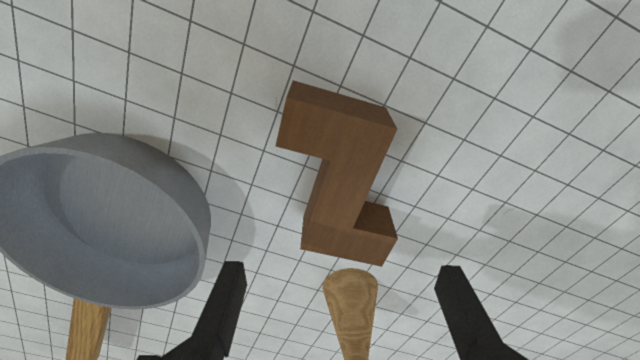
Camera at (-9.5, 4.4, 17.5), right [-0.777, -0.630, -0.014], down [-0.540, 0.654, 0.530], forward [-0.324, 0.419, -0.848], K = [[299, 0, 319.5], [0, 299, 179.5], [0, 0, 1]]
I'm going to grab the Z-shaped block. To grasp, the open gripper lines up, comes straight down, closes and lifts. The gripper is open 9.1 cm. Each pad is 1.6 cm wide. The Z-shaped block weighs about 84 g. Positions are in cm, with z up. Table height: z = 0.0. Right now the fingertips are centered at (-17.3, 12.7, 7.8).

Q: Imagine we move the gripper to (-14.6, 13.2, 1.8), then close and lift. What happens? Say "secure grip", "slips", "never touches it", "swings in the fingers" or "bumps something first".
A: secure grip

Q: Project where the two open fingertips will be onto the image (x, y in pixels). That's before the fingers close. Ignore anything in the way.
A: (225, 182) and (371, 184)

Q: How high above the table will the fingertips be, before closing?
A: 1.8 cm
